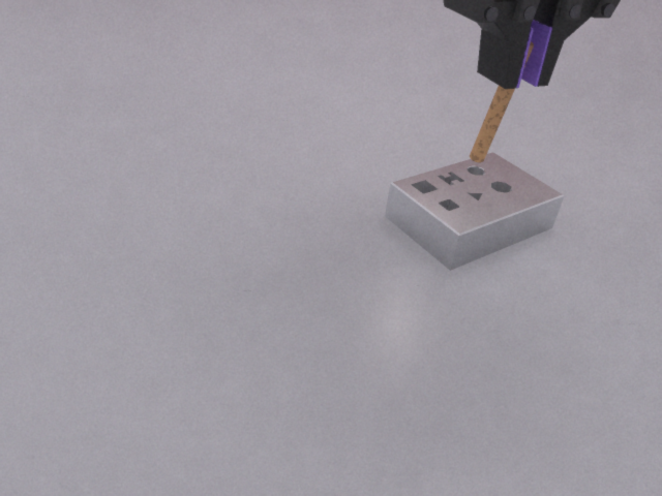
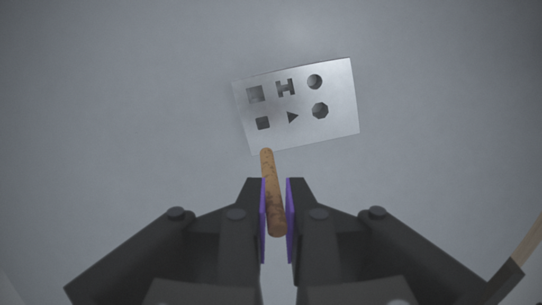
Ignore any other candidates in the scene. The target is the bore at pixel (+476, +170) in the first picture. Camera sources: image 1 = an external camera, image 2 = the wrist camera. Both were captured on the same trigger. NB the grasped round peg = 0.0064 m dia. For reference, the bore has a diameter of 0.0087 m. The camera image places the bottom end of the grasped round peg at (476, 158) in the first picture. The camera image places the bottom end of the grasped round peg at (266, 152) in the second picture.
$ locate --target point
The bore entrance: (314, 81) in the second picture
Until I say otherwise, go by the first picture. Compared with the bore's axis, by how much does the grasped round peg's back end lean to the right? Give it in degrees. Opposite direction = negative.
7.6
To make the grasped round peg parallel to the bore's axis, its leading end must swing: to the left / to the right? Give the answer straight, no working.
right
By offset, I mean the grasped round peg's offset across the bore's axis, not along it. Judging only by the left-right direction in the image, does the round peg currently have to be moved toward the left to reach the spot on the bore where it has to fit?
No
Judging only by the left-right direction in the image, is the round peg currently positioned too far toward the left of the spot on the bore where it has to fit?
Yes
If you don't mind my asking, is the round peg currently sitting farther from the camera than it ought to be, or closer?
closer
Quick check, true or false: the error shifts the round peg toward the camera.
True
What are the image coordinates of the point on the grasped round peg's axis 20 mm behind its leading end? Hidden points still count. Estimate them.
(494, 117)
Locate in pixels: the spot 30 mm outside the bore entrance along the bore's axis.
(490, 115)
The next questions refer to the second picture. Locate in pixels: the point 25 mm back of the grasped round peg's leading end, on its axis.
(270, 182)
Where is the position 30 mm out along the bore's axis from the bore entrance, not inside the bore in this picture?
(326, 88)
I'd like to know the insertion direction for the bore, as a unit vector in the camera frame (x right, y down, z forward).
[0.00, -0.38, 0.93]
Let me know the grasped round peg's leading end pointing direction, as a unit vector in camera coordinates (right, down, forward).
[-0.09, -0.47, 0.88]
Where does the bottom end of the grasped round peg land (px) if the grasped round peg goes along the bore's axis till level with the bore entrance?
(267, 135)
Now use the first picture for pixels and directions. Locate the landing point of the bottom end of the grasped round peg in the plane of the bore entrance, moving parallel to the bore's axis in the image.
(462, 213)
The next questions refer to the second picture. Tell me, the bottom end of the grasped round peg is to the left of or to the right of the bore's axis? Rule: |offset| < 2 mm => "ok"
left
